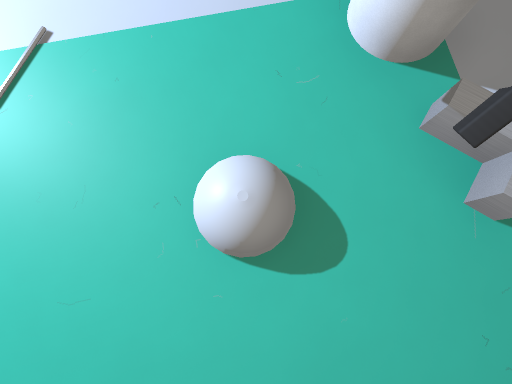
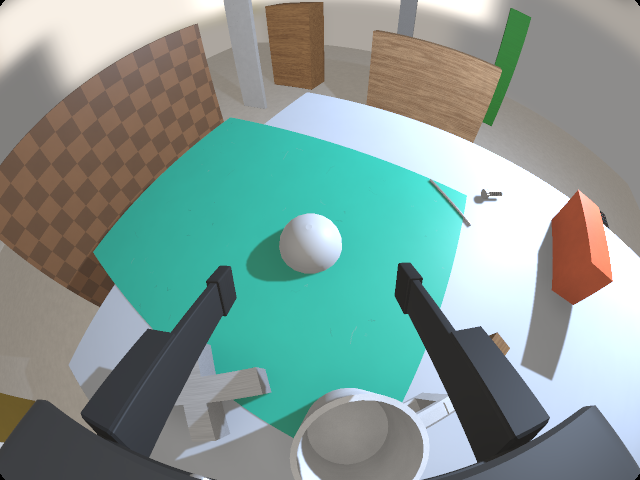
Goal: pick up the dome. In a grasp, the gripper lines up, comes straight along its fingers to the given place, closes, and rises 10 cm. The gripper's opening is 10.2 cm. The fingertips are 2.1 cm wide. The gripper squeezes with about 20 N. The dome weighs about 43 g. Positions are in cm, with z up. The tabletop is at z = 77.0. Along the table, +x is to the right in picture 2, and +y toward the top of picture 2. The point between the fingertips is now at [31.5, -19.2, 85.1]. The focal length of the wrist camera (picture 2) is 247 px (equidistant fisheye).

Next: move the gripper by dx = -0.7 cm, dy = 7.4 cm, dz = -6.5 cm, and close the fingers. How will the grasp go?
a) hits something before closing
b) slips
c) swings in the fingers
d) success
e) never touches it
d

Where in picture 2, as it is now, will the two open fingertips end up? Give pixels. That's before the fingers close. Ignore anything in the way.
[259, 238] and [361, 236]

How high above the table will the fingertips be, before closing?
1.5 cm
